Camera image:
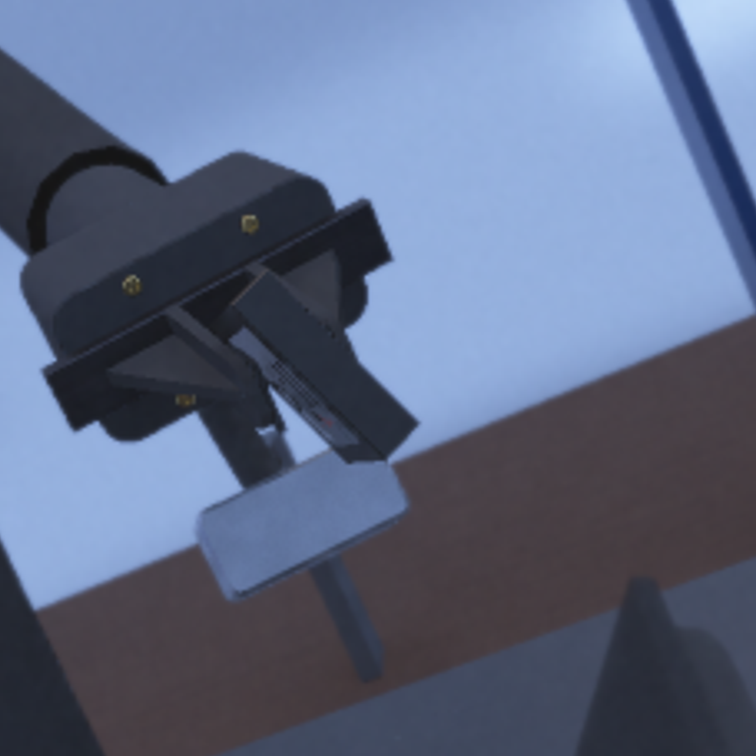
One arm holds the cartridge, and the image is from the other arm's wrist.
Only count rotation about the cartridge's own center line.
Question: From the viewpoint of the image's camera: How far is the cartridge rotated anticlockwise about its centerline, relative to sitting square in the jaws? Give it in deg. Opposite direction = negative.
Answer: 17
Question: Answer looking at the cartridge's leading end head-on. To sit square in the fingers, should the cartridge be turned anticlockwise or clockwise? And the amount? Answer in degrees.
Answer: Clockwise, 17°
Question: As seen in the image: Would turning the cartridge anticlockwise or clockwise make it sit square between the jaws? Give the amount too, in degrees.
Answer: Clockwise, 17°
